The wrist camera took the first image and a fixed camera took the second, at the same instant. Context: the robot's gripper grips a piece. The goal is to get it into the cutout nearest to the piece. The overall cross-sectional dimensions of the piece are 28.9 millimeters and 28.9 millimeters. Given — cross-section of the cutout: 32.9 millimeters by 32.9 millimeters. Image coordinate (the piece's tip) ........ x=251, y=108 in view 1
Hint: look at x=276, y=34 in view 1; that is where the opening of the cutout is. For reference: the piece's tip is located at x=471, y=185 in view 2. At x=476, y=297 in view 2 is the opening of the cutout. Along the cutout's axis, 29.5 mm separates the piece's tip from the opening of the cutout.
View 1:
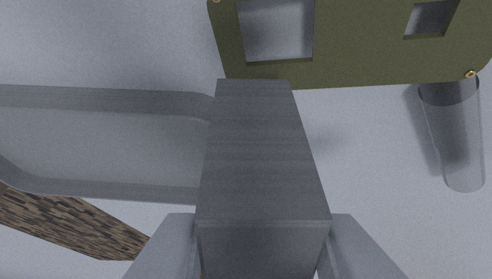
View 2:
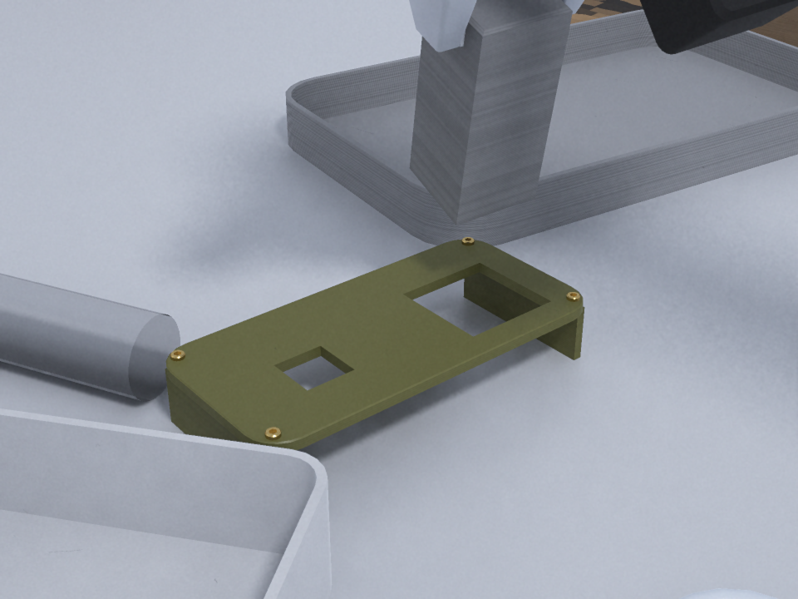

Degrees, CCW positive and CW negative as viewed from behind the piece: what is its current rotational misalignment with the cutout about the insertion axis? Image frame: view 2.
-10°
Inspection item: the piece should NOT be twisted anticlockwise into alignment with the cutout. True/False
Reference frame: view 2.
False
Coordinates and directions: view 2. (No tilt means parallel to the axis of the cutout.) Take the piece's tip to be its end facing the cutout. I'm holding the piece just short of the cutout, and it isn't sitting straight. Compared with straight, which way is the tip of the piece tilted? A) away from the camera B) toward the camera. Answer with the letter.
A
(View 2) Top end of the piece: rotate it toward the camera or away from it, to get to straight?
Away
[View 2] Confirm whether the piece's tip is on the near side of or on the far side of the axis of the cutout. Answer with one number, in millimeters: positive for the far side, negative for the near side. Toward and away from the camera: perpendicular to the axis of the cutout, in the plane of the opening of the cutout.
19.4
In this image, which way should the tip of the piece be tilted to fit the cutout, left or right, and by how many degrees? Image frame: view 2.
Right, 5 degrees
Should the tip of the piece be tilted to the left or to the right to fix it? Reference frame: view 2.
The tip should be tilted to the right.
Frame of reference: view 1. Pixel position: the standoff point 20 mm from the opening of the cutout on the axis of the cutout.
x=275, y=63
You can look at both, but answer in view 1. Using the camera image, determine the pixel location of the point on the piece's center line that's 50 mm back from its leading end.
x=256, y=194
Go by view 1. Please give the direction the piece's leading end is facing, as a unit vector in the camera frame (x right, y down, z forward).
[-0.01, -0.60, 0.80]
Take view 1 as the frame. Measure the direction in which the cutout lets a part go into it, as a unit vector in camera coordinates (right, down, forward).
[0.09, -0.80, 0.59]
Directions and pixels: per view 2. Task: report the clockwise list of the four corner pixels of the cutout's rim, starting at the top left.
x=402, y=294, x=479, y=262, x=551, y=301, x=473, y=336
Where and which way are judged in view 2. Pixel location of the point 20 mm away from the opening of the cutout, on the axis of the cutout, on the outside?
x=478, y=240
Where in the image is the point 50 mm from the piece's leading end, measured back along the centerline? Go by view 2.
x=490, y=55
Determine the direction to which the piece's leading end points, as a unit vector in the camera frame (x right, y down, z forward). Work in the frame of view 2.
[-0.06, 0.67, 0.74]
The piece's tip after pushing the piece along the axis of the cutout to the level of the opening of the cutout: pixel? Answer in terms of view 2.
x=468, y=267
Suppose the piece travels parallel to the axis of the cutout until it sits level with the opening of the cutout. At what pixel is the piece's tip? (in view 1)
x=256, y=65
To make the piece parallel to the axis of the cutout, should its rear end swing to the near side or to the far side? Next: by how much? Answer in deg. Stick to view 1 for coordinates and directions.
Far side, 17°
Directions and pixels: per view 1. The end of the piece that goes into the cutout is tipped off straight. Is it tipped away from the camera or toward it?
away
